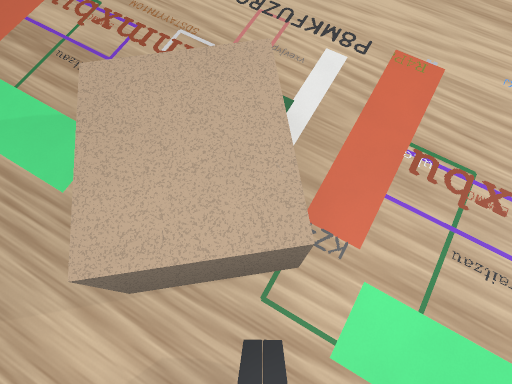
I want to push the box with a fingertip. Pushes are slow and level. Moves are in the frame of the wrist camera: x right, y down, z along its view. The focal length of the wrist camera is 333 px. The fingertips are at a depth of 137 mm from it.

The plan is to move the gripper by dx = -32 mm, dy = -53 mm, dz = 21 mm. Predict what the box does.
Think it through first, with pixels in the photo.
The push goes from (262, 351) to (194, 218).
In the photo, it goes mostly up.
The center of mass is at (196, 172). Projected to the push's height, it's at (202, 184).
The push's line passes left of the center of mass.
Pushing up, left of the center of mass, turns it clockwise.
Answer: It slides, and turns clockwise by about 10° (seen from above).
